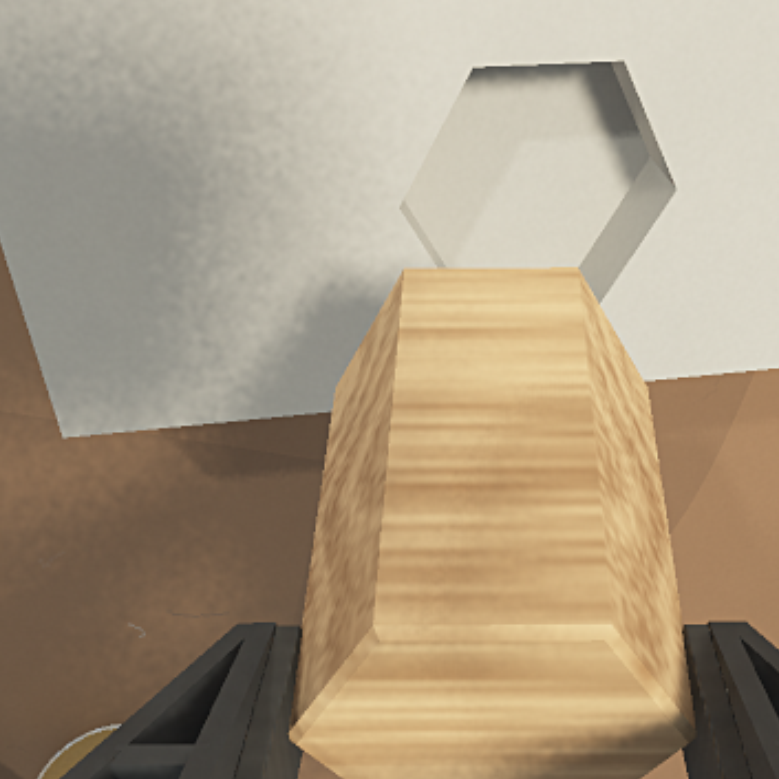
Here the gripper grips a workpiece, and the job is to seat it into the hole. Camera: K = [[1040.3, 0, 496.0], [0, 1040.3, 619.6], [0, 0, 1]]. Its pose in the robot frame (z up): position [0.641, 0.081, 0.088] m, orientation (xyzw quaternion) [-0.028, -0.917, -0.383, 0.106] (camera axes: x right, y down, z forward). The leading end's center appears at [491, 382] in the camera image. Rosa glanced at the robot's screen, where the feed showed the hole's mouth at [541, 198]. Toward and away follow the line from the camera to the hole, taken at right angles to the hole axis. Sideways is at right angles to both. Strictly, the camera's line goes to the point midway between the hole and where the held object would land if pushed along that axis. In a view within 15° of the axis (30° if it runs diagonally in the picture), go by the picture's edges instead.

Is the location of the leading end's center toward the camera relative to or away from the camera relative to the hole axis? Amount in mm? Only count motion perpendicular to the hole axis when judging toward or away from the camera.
away, 2.0 mm
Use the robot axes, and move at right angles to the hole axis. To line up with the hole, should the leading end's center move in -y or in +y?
-y
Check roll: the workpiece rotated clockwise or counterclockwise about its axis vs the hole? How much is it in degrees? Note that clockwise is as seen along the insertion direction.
counterclockwise, 2 degrees
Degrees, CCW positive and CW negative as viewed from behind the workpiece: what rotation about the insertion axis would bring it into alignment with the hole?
-2°
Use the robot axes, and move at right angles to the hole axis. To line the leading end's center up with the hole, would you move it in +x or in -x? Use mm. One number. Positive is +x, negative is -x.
-9.0
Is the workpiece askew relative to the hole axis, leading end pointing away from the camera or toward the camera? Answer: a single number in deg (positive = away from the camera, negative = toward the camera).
0
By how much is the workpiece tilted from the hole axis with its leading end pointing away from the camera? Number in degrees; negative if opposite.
0
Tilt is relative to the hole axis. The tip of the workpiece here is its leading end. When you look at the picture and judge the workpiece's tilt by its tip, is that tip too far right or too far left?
The tip is too far right.
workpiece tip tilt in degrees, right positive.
14
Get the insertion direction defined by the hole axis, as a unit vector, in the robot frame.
[0.00, 0.00, -1.00]
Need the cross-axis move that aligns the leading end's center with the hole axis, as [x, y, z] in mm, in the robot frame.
[-9.0, -6.7, 0.0]
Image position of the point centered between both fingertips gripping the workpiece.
[492, 665]
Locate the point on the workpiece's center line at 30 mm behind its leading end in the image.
[492, 671]
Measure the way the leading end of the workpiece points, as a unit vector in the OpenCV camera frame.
[0.00, -0.78, 0.62]
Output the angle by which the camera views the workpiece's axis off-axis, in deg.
39 degrees
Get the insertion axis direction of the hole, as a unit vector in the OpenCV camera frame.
[-0.22, -0.70, 0.68]
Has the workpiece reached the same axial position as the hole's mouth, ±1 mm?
no
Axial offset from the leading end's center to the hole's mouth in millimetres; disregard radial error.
20.0 mm
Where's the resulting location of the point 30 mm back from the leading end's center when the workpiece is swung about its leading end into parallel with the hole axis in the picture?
[590, 632]
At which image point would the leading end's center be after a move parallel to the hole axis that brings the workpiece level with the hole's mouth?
[448, 272]
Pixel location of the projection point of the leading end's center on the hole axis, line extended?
[601, 301]
